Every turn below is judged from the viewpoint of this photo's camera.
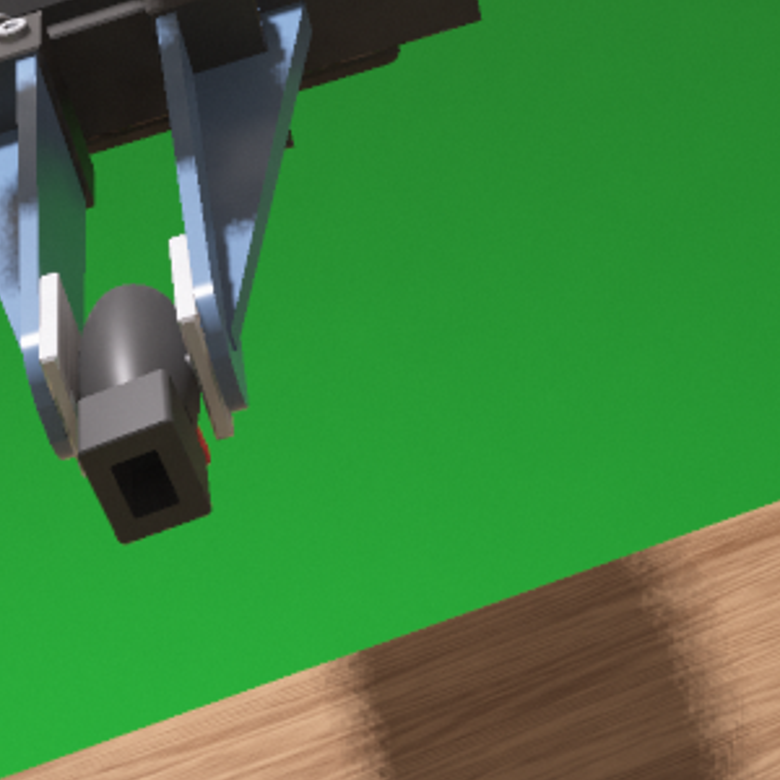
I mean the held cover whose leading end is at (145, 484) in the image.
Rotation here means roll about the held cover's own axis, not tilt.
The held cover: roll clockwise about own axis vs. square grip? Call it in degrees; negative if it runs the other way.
-5
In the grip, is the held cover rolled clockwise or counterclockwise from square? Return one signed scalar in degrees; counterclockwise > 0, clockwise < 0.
5
